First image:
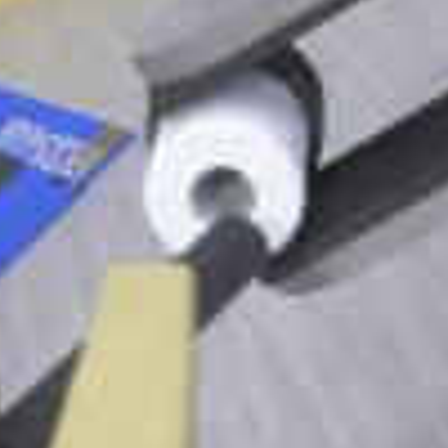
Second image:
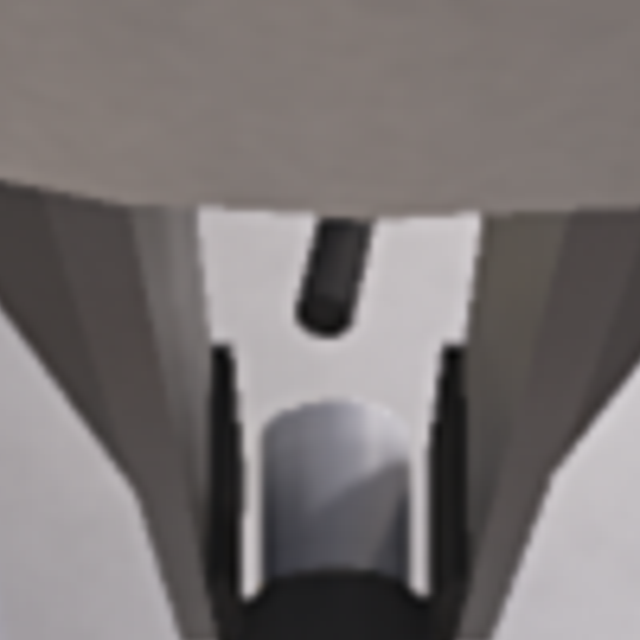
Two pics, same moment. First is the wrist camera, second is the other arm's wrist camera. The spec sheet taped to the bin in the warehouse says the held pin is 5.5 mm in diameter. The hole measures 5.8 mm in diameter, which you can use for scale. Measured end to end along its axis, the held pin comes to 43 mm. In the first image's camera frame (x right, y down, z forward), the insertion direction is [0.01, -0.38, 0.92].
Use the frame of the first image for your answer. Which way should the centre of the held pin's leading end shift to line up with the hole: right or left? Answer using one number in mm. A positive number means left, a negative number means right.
2.0
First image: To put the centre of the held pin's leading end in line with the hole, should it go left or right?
left
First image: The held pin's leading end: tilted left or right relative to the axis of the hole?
right
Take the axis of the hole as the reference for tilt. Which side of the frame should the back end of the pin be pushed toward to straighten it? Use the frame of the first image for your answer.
Right
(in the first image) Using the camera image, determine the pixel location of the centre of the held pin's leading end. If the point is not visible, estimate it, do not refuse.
(239, 245)
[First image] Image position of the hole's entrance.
(222, 198)
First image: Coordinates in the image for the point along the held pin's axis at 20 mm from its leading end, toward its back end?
(142, 338)
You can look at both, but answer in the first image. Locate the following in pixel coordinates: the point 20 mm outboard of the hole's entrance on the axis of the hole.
(206, 287)
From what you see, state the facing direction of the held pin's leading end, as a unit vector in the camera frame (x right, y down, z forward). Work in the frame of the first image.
[0.30, -0.36, 0.88]
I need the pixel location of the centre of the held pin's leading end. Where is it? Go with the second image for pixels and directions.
(323, 321)
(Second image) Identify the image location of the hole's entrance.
(335, 434)
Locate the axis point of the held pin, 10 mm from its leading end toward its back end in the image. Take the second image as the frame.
(339, 250)
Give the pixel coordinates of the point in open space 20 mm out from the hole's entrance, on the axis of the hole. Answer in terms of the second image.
(334, 248)
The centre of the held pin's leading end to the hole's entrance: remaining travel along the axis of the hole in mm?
10.8 mm
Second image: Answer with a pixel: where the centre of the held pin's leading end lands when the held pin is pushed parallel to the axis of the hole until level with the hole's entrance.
(323, 425)
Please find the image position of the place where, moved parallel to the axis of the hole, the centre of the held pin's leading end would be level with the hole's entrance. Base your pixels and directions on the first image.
(246, 198)
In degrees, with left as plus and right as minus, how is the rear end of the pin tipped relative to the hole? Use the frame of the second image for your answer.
-9°
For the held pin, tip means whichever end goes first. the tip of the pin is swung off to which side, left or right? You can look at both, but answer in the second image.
left
